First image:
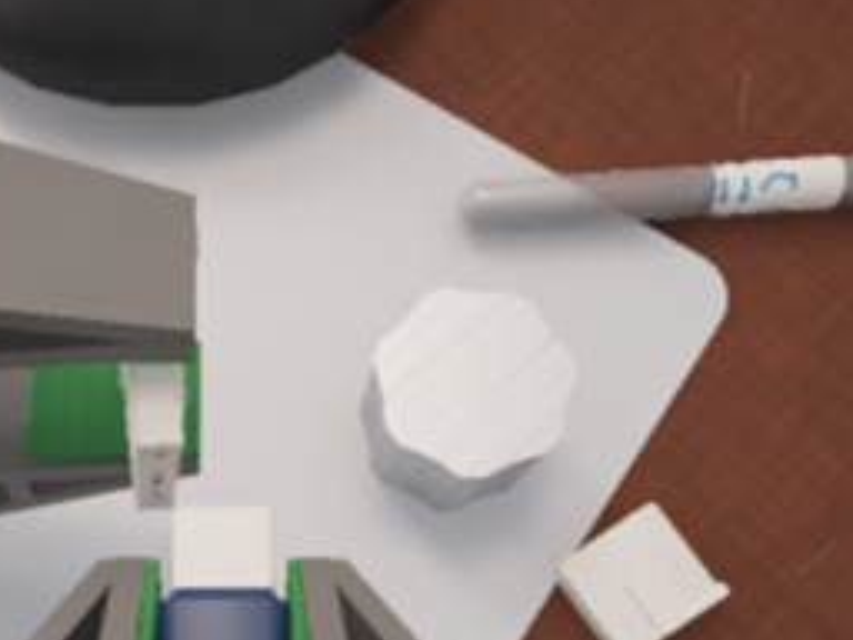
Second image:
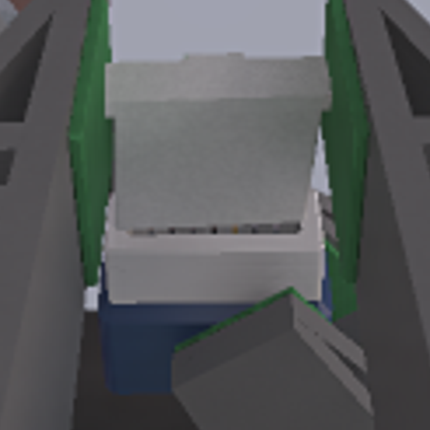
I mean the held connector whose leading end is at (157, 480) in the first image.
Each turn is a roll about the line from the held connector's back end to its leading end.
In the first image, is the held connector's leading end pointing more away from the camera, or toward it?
toward
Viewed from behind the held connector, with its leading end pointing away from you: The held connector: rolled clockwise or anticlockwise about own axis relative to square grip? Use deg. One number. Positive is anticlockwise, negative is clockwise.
5
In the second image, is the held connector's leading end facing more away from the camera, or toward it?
away
